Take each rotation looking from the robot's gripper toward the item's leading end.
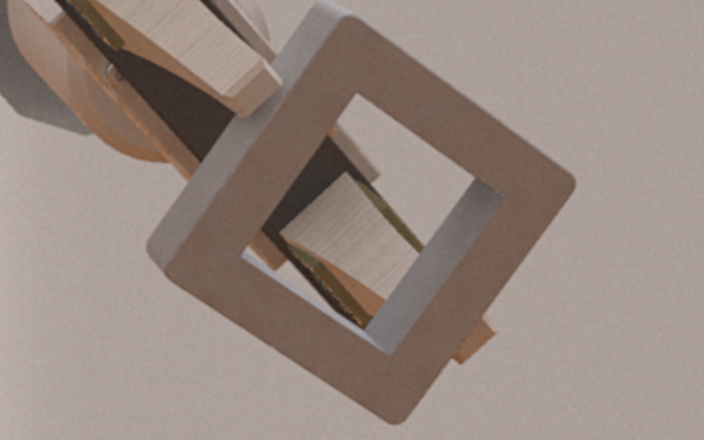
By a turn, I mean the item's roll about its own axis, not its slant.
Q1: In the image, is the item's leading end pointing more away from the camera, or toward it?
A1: toward

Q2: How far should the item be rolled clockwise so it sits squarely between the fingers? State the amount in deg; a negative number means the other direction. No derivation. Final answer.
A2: -13
